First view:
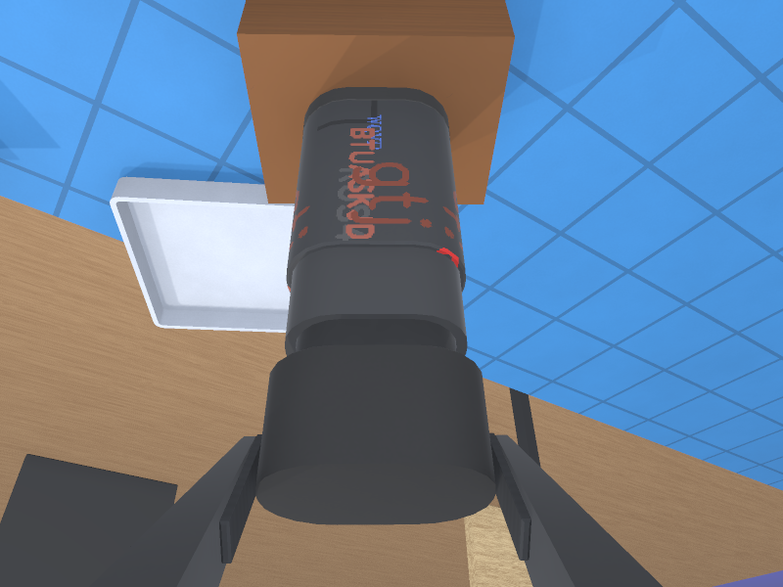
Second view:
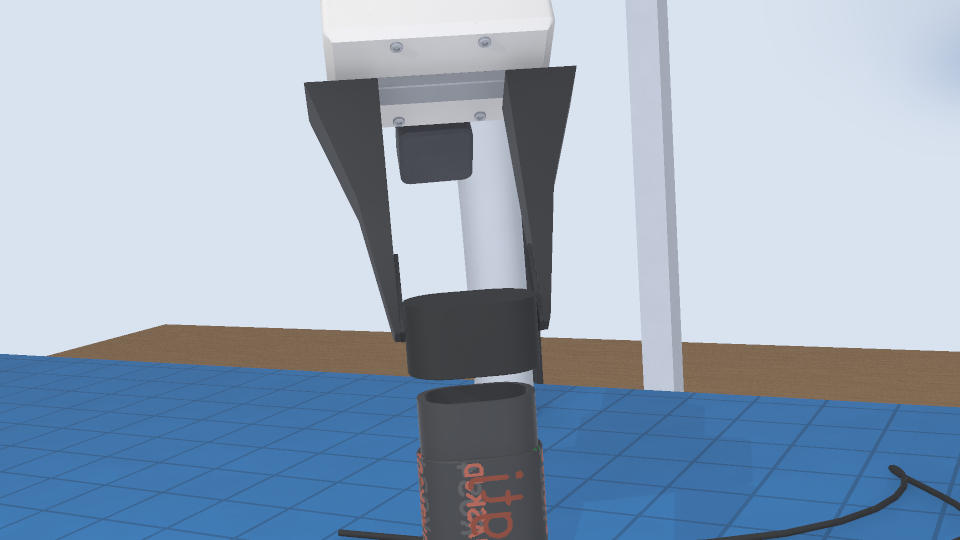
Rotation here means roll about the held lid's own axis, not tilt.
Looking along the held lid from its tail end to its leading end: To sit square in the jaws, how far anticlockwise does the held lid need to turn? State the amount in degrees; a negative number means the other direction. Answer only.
0
